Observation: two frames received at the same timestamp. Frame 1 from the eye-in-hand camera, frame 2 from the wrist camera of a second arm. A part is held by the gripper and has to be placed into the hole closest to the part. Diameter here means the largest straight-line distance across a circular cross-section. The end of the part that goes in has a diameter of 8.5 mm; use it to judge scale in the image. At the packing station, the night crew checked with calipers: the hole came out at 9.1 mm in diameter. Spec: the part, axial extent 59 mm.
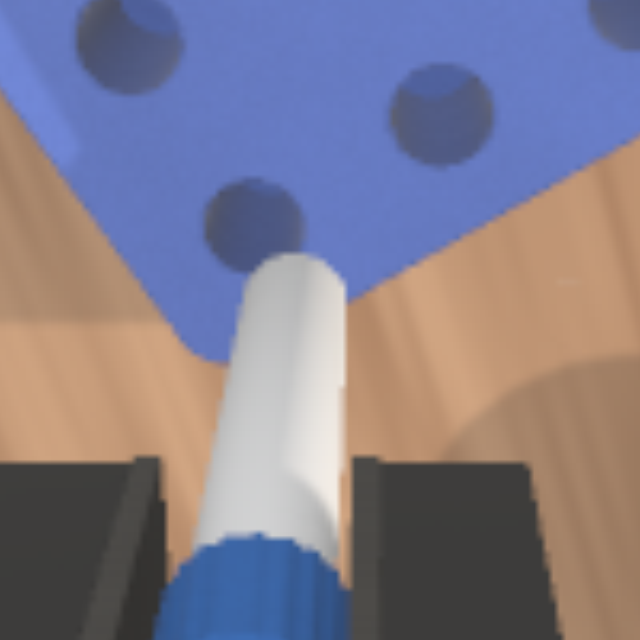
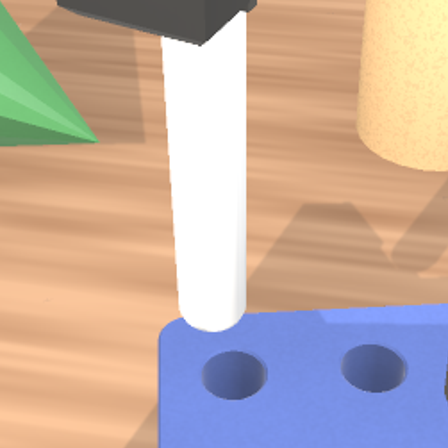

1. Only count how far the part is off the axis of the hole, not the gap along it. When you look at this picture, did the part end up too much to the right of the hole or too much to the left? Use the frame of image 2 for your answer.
left
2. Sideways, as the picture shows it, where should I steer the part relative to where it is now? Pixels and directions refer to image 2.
Further right
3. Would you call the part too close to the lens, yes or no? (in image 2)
Yes
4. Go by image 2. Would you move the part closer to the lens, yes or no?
No
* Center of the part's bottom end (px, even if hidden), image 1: (295, 298)
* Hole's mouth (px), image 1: (254, 230)
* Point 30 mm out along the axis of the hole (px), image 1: (227, 357)
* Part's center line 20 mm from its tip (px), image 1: (283, 397)
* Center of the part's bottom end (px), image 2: (212, 309)
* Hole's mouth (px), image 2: (233, 373)
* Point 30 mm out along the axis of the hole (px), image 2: (231, 208)
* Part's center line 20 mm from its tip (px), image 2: (208, 185)
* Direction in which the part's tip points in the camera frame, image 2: [0.02, 0.75, 0.66]
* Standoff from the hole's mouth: 1.65 cm
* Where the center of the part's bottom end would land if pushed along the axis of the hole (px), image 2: (215, 393)
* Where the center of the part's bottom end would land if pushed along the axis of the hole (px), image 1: (303, 234)
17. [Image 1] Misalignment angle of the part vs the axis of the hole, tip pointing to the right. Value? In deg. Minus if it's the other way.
0
